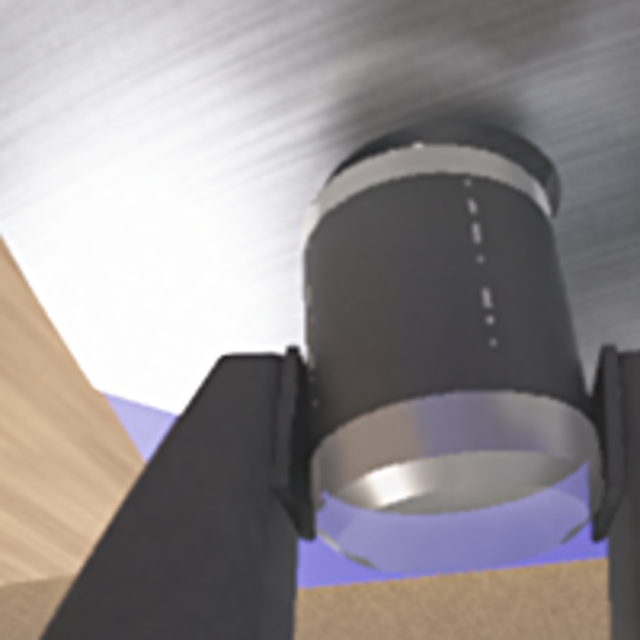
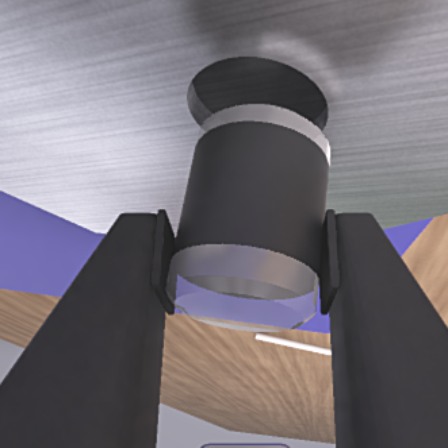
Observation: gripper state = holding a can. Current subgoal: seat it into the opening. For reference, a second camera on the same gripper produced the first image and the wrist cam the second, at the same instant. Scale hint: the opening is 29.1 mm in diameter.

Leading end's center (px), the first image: [424, 217]
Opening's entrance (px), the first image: [440, 208]
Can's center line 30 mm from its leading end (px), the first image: [454, 460]
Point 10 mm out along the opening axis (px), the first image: [449, 275]
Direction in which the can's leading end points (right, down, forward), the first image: [-0.13, -0.90, 0.42]
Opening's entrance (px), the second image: [257, 111]
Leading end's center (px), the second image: [264, 142]
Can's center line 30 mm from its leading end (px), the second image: [244, 275]
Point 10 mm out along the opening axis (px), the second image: [250, 151]
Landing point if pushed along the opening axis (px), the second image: [267, 124]
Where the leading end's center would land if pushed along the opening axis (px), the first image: [421, 187]
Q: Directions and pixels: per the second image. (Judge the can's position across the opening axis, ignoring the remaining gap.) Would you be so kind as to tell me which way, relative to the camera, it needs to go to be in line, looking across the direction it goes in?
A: Toward the camera
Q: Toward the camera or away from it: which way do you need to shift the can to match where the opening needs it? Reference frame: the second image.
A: Toward
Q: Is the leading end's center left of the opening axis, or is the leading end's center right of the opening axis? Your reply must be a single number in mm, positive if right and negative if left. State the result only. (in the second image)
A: 2.5
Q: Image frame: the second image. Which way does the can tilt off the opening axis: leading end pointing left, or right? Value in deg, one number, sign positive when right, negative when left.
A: 0
